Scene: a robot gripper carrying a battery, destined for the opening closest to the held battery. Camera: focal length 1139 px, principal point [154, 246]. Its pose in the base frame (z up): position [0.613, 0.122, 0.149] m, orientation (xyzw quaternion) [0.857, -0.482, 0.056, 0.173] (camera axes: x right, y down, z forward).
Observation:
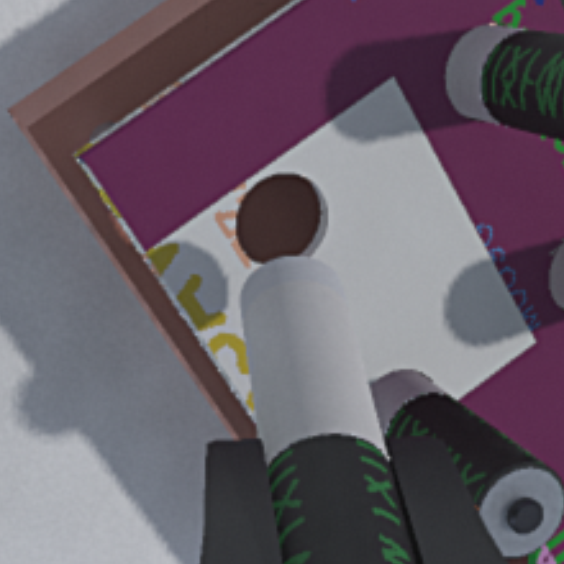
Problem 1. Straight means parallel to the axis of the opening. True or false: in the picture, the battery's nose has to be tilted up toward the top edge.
False
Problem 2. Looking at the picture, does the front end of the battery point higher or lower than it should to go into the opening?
higher
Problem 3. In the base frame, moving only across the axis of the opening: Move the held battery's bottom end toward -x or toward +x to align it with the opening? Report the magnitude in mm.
6 mm +x
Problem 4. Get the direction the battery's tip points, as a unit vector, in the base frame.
[0.41, 0.00, -0.91]
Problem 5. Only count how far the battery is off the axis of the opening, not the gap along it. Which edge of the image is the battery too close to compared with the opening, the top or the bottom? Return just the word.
bottom
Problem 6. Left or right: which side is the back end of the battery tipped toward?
Left
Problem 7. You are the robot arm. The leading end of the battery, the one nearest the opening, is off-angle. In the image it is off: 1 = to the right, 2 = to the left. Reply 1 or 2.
1
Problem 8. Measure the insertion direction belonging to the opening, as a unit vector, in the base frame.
[0.00, 0.00, -1.00]
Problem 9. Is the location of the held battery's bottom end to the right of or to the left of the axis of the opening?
Left
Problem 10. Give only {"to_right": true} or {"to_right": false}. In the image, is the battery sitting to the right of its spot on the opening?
{"to_right": false}
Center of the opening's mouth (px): [282, 221]
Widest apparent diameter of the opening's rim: 100 px
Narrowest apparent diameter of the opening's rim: 90 px
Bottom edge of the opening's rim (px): [280, 269]
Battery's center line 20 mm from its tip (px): [319, 436]
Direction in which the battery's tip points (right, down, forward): [-0.02, -0.57, 0.82]
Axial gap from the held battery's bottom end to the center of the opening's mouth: 12 mm
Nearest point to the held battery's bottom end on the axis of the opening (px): [324, 246]
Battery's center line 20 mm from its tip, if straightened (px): [379, 362]
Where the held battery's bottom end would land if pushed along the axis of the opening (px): [252, 266]
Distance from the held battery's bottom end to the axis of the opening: 6 mm
